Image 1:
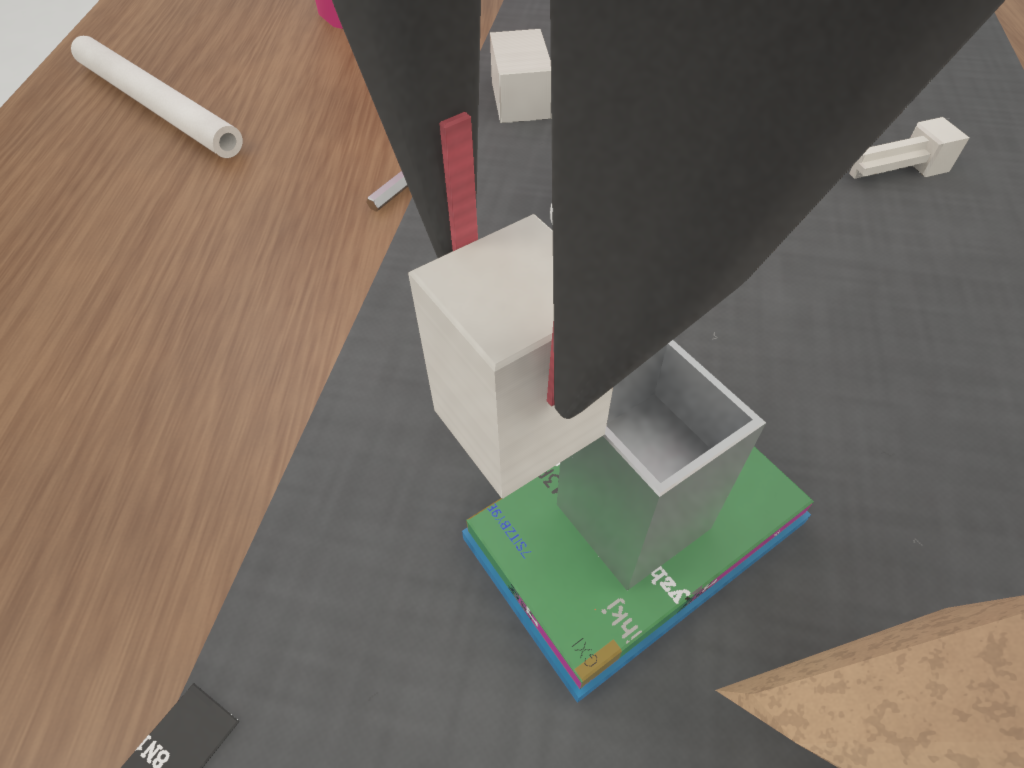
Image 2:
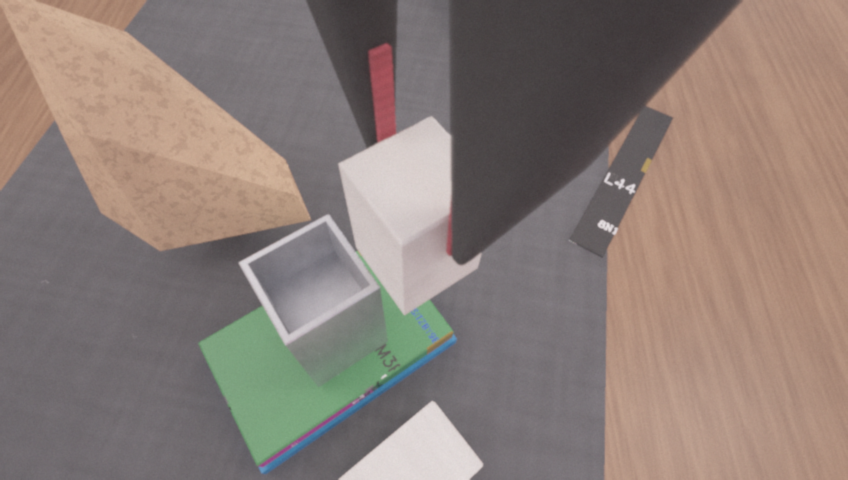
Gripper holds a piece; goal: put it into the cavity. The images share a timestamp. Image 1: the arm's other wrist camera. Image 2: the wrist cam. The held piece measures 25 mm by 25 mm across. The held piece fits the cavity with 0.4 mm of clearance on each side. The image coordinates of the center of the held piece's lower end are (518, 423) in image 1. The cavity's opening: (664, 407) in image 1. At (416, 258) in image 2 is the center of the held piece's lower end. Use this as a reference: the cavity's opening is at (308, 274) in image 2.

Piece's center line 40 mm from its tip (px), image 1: (516, 282)
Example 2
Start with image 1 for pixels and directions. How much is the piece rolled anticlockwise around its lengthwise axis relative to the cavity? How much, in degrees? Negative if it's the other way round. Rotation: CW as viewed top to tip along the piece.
0
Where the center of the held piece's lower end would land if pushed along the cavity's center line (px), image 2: (416, 260)
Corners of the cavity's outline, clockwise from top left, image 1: (578, 396), (667, 343), (753, 419), (660, 483)
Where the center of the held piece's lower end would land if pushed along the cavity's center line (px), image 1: (518, 427)
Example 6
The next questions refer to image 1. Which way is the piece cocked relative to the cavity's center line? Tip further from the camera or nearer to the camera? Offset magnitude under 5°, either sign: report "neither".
neither
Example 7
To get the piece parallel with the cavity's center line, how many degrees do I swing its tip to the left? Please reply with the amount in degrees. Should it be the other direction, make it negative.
0
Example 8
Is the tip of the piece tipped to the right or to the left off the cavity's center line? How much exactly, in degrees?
0°
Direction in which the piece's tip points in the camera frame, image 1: [0.02, 0.60, 0.80]
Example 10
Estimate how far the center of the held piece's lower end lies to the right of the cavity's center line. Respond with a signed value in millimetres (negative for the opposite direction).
-29.3
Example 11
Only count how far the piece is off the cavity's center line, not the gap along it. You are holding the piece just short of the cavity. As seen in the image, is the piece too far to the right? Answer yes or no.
No
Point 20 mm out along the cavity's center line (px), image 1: (682, 346)
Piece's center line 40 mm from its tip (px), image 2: (417, 174)
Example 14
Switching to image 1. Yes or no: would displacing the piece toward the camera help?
No
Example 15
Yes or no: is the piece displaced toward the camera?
Yes
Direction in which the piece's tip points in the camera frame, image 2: [-0.02, 0.49, 0.87]
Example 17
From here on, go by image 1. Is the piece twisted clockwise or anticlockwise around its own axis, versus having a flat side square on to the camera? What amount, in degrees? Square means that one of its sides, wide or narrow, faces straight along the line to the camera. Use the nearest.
Anticlockwise, 34°
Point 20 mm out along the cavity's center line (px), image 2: (293, 240)
